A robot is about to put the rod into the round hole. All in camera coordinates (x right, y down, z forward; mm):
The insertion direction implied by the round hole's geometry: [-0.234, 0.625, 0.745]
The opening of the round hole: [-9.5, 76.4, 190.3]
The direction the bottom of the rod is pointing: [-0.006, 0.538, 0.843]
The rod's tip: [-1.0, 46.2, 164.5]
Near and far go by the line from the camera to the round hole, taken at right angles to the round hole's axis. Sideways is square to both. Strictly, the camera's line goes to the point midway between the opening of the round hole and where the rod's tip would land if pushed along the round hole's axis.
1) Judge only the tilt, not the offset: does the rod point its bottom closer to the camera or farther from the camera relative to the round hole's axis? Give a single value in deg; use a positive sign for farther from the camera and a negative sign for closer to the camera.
+13
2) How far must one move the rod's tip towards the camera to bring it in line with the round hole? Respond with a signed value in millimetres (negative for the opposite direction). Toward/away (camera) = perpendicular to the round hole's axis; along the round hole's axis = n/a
+5.3
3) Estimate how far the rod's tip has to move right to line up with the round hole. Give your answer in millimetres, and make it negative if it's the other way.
+3.9
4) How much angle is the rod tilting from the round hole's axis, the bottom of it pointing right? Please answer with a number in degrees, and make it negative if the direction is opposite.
+8
